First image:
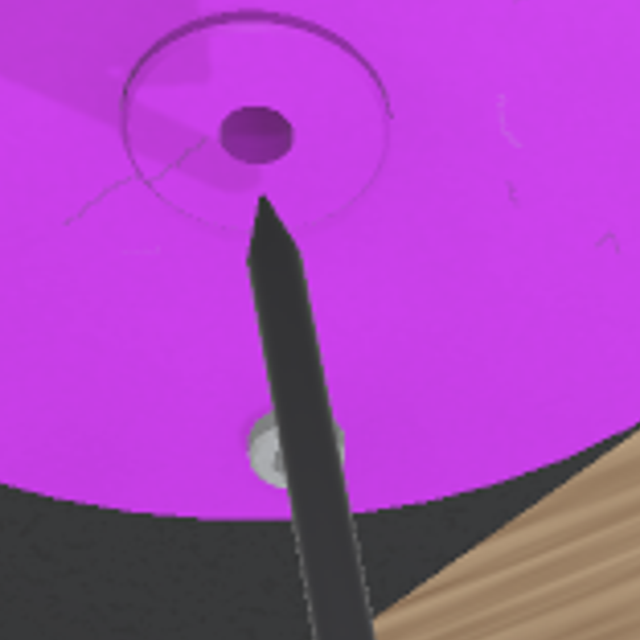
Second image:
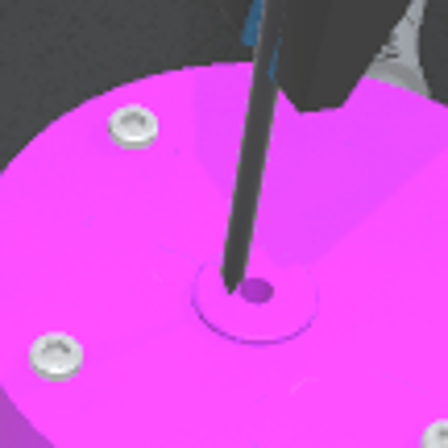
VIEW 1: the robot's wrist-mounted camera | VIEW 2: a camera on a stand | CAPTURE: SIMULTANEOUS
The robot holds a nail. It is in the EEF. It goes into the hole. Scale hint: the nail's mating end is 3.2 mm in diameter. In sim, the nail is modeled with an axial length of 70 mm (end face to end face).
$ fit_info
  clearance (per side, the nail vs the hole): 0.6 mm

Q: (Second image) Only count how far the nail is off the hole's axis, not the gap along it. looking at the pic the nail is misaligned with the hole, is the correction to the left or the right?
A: to the right
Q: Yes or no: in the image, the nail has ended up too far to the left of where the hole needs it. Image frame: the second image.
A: Yes
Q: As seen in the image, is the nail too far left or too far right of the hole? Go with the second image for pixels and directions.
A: Too far left
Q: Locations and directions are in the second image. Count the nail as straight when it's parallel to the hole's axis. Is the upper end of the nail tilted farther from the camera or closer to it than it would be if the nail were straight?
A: closer
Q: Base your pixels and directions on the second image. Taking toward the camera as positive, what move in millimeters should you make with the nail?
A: -2.1 mm
